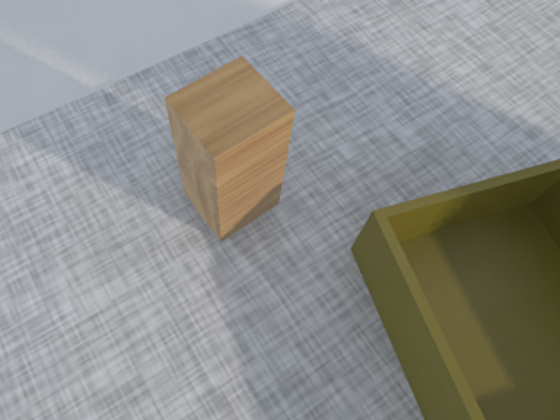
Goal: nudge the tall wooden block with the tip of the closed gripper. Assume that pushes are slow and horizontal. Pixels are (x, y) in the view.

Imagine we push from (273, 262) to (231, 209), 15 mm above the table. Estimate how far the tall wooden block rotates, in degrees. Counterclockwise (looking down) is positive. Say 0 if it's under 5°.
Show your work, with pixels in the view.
In the view, it goes mostly up.
The center of mass is at (230, 159). Projected to the push's height, it's at (231, 183).
The push's line passes left of the center of mass.
Pushing up, left of the center of mass, turns it clockwise.
Answer: -23
